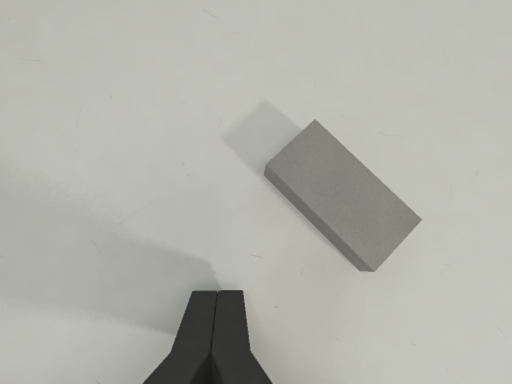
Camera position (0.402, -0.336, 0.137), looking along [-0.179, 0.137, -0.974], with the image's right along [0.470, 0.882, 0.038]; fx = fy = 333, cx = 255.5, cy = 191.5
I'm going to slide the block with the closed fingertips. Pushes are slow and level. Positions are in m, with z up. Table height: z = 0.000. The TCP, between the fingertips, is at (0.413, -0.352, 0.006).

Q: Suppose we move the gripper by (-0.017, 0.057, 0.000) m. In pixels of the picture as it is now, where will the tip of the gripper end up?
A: (326, 207)

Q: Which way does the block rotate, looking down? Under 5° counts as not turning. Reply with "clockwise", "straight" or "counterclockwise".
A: straight
